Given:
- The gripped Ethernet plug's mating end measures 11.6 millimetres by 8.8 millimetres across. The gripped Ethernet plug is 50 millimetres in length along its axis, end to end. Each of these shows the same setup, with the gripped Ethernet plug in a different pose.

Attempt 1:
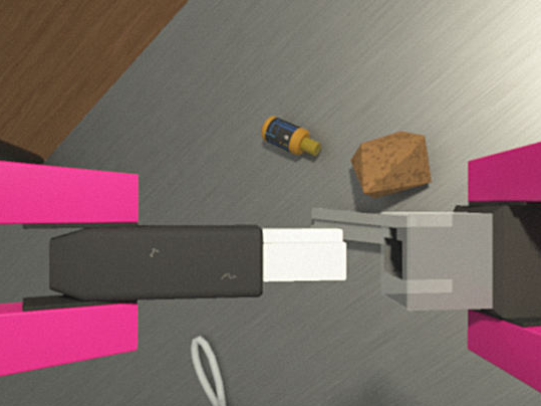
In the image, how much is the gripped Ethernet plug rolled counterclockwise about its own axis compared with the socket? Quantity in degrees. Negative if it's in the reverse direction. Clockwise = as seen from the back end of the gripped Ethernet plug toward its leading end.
0
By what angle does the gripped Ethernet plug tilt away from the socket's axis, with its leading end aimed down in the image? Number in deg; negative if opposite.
0
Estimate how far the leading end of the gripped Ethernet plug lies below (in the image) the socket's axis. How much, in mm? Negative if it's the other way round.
0.0
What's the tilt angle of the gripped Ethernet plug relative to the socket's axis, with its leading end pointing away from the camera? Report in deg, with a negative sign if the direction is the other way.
0
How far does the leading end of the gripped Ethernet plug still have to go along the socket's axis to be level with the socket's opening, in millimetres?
10.4 mm

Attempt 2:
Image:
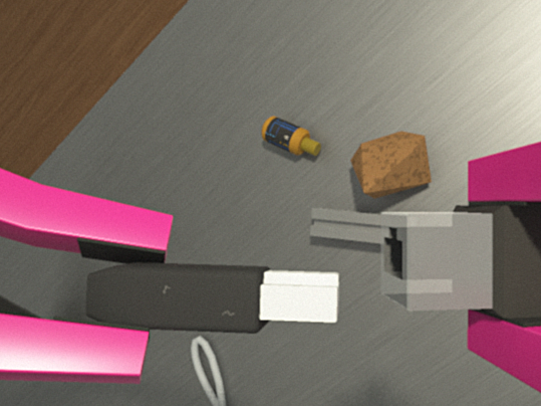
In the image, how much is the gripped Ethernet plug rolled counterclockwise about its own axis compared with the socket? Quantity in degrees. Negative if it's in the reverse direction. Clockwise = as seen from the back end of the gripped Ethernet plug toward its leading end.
3
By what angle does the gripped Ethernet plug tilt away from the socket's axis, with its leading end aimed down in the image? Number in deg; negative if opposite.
3
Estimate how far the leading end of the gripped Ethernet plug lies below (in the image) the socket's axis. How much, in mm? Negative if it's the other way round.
8.3
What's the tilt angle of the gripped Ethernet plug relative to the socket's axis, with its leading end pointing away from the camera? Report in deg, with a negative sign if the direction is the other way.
-13
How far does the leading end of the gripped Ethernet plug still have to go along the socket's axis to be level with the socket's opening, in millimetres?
9.4 mm

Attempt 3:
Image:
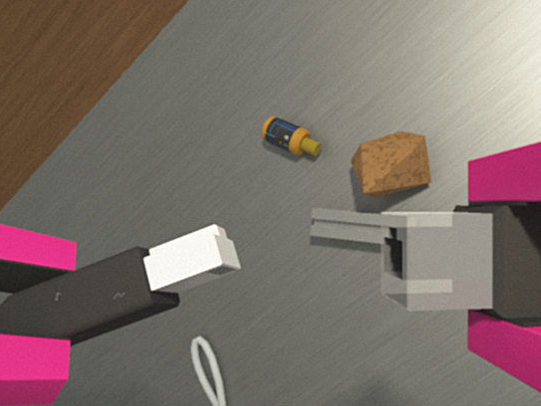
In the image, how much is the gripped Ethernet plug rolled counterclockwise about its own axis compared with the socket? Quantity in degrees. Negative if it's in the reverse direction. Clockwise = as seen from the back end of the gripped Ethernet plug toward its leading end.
15
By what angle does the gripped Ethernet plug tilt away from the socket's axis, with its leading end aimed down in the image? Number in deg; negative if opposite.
-19
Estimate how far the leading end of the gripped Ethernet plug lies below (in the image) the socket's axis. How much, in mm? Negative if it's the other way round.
-1.5
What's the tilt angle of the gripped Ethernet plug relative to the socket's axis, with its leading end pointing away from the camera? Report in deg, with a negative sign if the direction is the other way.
-17
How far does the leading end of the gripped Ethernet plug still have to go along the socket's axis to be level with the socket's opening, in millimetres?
31.6 mm

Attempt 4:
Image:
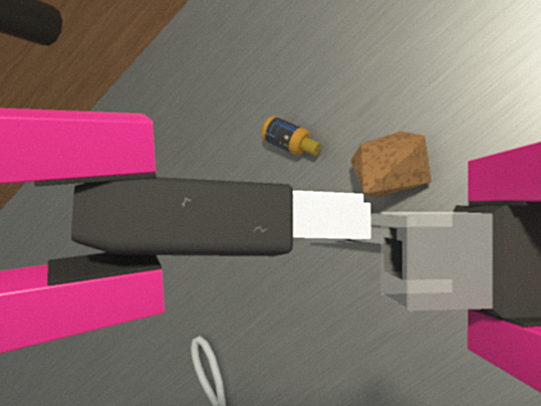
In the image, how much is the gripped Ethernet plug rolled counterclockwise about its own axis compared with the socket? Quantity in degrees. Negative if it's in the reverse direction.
8
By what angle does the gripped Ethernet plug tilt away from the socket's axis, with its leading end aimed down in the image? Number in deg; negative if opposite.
1
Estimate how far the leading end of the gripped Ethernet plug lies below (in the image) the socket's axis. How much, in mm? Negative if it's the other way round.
-6.4
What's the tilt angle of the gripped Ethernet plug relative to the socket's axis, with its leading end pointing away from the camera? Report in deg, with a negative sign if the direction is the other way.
9
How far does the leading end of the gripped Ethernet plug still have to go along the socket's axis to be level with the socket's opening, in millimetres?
6.4 mm

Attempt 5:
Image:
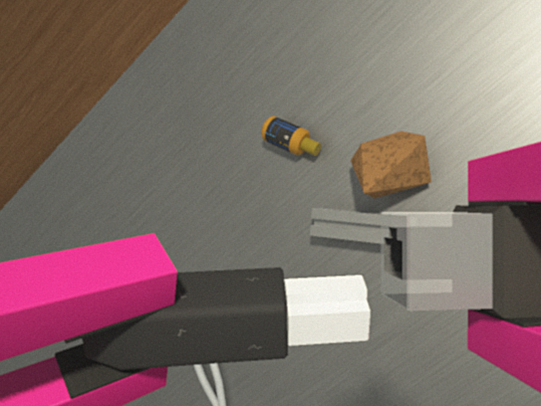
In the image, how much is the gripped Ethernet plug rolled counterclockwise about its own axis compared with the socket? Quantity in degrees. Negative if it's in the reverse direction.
-25
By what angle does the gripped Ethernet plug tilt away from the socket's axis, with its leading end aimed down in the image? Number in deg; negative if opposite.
-2
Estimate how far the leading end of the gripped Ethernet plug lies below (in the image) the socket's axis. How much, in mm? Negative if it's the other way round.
9.3
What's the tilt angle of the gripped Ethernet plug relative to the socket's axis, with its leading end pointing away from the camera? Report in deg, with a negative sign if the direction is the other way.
-3
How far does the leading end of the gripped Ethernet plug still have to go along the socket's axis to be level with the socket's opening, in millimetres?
5.7 mm

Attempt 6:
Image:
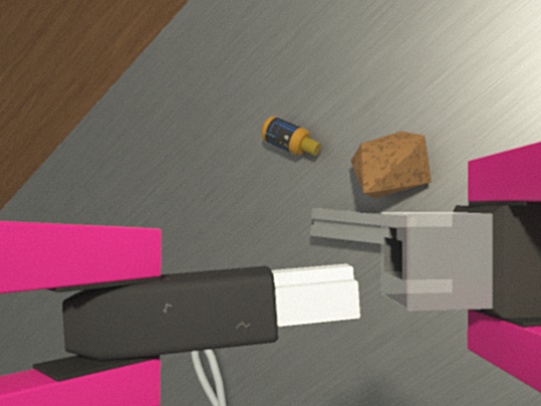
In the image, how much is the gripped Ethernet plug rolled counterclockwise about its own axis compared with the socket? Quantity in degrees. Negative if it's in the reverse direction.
0
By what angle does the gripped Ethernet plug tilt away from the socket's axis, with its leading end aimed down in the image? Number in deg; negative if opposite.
-4
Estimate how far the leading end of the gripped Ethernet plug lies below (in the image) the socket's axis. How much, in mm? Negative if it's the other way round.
6.8
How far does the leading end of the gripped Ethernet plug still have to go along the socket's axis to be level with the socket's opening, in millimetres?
8.1 mm

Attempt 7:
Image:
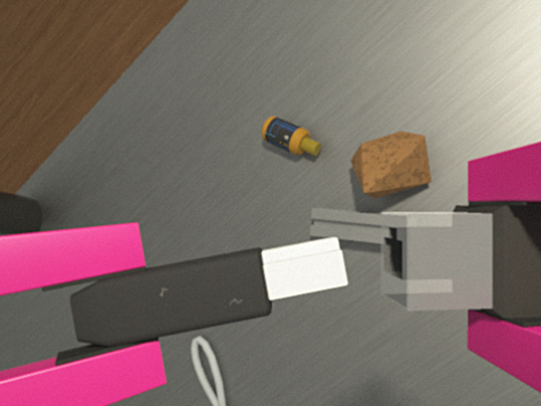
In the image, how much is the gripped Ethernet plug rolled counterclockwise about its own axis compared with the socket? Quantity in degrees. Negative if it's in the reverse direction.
2
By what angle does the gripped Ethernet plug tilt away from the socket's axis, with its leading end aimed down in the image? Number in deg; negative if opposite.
-10
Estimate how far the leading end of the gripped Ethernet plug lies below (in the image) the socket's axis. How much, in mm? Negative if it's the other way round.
1.3
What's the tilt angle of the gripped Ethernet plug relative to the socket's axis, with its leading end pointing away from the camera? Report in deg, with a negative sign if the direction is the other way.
-6
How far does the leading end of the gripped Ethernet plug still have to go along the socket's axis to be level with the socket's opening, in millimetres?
9.3 mm

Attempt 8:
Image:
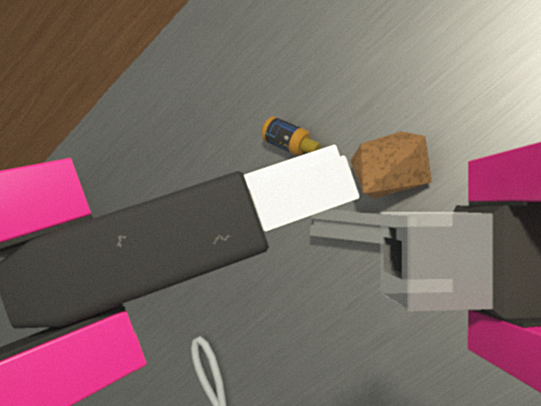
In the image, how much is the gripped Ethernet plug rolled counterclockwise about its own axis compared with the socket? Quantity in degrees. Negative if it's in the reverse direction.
2
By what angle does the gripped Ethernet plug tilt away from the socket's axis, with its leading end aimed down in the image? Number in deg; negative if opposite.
-19
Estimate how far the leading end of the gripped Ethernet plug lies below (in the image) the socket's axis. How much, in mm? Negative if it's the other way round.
-13.5
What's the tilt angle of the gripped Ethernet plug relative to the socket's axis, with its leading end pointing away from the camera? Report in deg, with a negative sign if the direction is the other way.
0
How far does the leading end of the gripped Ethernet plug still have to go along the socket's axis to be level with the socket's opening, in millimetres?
13.2 mm
